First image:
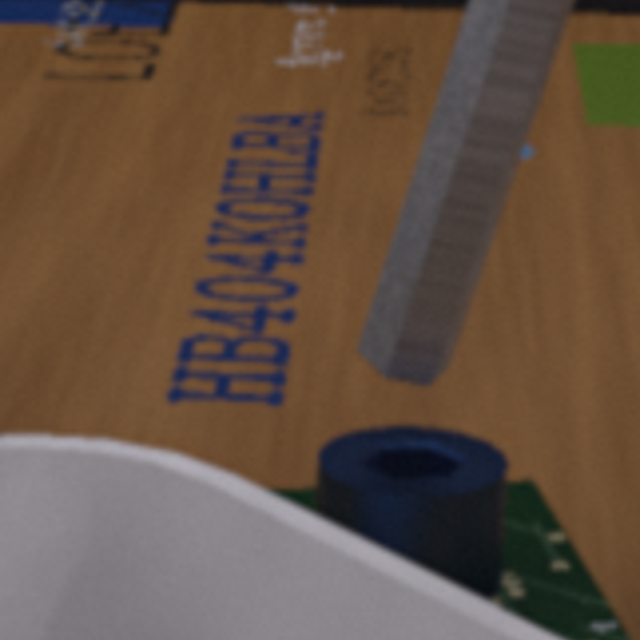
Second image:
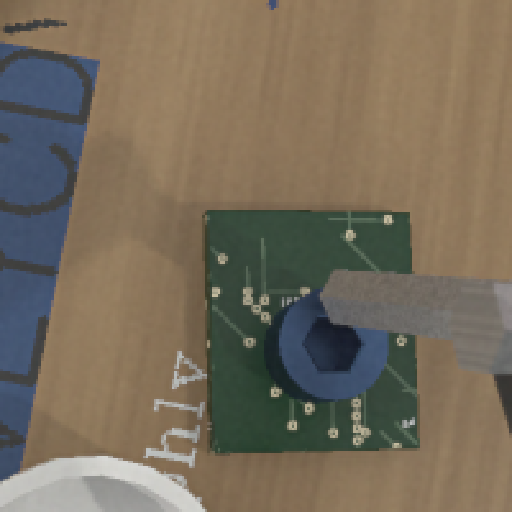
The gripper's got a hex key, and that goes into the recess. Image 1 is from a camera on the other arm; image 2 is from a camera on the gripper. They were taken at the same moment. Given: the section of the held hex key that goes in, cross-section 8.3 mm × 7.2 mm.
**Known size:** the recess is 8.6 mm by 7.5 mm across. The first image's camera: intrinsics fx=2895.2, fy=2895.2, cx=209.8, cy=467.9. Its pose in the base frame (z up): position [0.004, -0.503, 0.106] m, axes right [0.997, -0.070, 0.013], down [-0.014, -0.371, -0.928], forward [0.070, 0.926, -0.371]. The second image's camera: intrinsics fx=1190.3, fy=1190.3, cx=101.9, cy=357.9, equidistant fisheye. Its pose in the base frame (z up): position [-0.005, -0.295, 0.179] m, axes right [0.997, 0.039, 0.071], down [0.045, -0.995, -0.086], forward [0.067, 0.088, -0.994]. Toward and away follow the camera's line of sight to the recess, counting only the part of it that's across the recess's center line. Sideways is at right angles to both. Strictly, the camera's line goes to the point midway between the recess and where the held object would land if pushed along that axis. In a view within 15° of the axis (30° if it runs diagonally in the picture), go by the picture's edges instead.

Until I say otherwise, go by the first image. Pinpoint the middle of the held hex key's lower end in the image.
(401, 363)
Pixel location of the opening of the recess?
(412, 459)
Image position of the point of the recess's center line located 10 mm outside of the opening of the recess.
(417, 348)
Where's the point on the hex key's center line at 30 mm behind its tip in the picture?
(506, 46)
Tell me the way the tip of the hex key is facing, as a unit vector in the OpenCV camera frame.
[-0.25, 0.83, 0.49]
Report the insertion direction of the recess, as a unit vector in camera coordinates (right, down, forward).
[-0.01, 0.93, 0.37]
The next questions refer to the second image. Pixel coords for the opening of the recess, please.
(334, 343)
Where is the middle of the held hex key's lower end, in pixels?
(344, 296)
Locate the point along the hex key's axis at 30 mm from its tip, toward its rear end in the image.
(467, 309)
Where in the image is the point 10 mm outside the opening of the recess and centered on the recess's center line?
(354, 335)
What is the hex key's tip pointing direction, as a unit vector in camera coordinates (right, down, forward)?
[-0.29, -0.09, 0.95]
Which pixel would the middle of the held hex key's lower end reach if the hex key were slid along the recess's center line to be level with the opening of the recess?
(332, 303)
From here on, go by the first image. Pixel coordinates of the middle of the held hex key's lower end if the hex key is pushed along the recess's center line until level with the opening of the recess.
(398, 435)
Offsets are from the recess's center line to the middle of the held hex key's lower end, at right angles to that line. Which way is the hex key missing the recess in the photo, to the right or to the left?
It's missing it to the left.
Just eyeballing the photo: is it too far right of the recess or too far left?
It's too far left.
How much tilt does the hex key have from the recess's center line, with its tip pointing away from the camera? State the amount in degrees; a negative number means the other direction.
7.8
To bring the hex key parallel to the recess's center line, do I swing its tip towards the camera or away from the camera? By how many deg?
Towards, 7.8 degrees
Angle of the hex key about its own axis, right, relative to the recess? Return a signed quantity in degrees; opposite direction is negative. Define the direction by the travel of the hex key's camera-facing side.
-1.1
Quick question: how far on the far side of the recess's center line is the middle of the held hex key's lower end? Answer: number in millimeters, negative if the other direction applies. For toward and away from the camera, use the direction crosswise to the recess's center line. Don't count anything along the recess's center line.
6
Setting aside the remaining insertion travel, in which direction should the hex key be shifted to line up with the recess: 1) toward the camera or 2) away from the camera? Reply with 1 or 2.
1
